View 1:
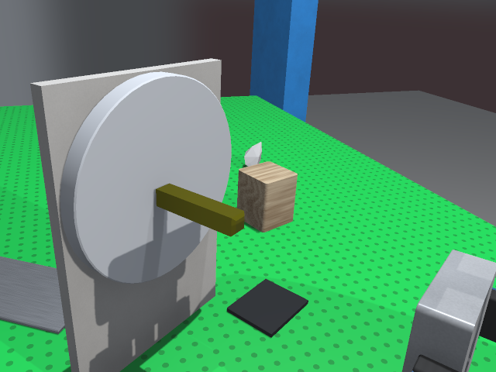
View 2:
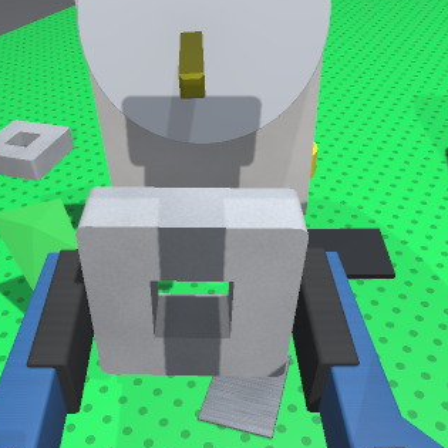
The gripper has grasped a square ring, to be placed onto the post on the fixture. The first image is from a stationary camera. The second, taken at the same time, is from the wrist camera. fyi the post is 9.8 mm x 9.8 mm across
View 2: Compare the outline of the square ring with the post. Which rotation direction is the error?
Clockwise

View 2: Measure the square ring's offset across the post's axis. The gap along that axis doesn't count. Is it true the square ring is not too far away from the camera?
No

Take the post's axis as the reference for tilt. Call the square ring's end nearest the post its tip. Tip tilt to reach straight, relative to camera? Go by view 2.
2° toward the camera.

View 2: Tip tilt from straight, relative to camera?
2° away from the camera.
